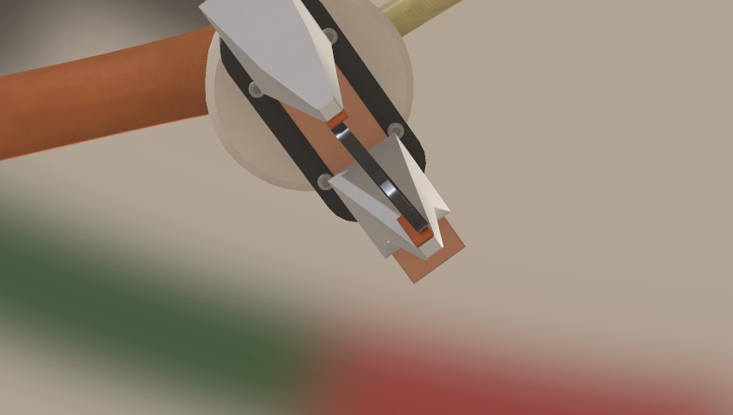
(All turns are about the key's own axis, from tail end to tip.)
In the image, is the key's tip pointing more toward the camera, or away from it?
toward
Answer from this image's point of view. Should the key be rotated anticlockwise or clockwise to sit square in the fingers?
clockwise
